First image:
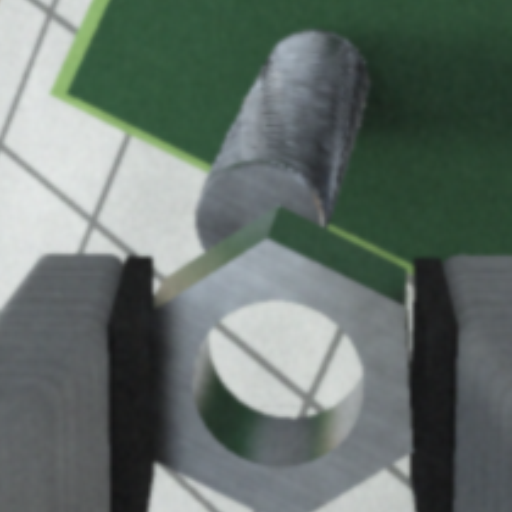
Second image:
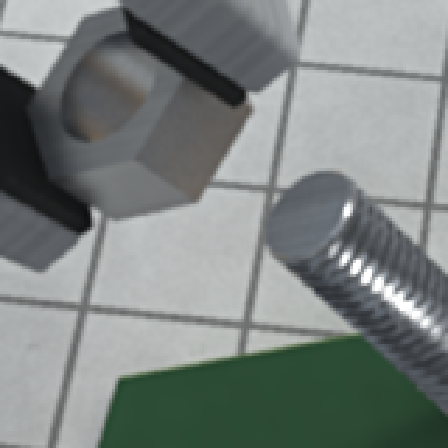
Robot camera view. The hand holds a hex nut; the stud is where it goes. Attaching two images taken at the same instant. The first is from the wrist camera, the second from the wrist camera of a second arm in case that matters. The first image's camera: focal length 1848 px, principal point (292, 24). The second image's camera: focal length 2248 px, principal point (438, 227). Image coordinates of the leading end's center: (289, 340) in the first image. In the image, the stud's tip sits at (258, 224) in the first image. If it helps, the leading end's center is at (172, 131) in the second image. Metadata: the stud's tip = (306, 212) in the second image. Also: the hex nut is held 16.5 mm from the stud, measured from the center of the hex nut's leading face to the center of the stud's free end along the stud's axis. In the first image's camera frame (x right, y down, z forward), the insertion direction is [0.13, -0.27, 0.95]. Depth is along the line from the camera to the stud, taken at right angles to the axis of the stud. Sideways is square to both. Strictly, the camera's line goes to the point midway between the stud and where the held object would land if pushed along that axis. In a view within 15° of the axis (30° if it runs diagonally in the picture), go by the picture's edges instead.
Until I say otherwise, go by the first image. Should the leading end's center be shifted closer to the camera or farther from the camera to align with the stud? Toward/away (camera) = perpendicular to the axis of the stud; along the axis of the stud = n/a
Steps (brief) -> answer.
The first image: leading end at (289, 340), stud at (258, 224)
The second image: leading end at (172, 131), stud at (306, 212)
Let g be the gap along the axis, d the offset away from the first image's camera, and s the offset to the right in the first image
s ≈ 5.6 mm
In the first image it looks 7.6 mm out along the axis: 0.4 g + 0.92 d - 0.04 s = 7.6
In the second image it looks 15.9 mm out along the axis: 0.79 g + 0.47 d + 0.4 s = 15.9
Solving: g = 16.5 mm, d = 1.3 mm
Answer: closer
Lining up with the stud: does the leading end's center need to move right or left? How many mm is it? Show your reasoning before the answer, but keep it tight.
Leading end at (289, 340), stud at (258, 224)
Gap along the axis ≈ 16.5 mm
Pushed straight on, it lands at (314, 258)
Its miss has a component of 63.5 px right
Scale that way ≈ 11.44 px/mm
Offset = 63.5 / 11.44 = 5.6 mm
Answer: left, 5.6 mm
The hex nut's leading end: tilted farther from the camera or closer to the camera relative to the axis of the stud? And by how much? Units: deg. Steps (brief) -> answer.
Leading end at (289, 340)
10 mm back along its center line: (278, 383)
If it were straight, that would be at (271, 399)
The difference has a component of 16.4 px closer to the camera
At about 12.17 px/mm, that's 16.4 / 12.17 = 1.3 mm
Its rear end leans asin(1.3 / 10) = 7° that way, so its leading end points farther from the camera
Answer: farther, 7°
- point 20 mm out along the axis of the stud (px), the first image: (220, 321)
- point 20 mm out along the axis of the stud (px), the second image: (192, 105)
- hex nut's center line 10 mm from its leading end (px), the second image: (108, 86)
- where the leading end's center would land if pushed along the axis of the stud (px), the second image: (266, 217)
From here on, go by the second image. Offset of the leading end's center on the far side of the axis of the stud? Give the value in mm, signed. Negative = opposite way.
4.6
